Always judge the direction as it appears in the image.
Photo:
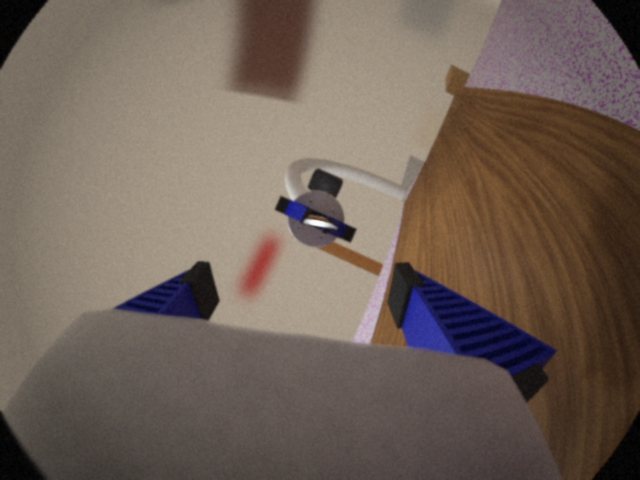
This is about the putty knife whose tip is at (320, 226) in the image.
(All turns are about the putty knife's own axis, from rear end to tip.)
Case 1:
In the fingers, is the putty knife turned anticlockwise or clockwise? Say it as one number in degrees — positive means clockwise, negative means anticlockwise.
-13.4
